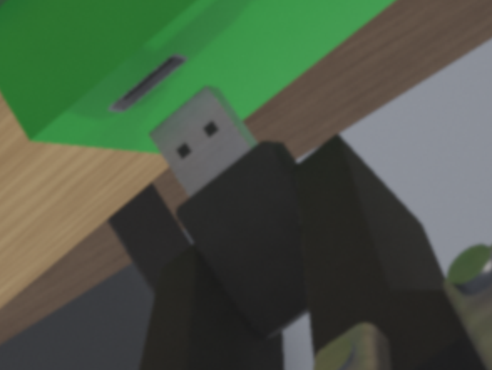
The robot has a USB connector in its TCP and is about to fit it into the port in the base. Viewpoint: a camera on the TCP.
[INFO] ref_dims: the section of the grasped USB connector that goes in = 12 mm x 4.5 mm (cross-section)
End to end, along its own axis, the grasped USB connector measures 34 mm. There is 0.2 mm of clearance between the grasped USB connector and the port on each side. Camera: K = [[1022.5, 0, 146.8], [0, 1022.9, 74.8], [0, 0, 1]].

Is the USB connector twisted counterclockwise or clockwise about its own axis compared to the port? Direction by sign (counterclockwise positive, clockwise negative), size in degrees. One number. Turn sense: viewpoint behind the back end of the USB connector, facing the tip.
2
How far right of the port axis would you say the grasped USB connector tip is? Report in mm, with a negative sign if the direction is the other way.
2
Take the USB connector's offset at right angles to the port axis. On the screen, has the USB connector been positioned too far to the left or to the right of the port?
It has been positioned too far to the right.
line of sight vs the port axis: 71 degrees
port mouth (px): (148, 83)
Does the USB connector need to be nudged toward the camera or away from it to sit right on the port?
Toward it
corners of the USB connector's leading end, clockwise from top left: (146, 133), (206, 83), (218, 86), (159, 134)
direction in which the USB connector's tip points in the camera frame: [-0.53, -0.78, 0.34]
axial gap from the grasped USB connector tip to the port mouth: 6 mm
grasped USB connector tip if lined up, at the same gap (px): (167, 113)
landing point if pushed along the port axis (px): (162, 80)
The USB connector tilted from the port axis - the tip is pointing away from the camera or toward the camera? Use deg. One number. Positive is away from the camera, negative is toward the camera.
0
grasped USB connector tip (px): (182, 109)
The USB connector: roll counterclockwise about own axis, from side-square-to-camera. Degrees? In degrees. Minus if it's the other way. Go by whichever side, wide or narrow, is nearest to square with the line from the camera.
18
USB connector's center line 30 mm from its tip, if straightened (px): (298, 280)
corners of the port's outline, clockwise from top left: (110, 107), (172, 55), (185, 59), (124, 110)
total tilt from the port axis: 0 degrees
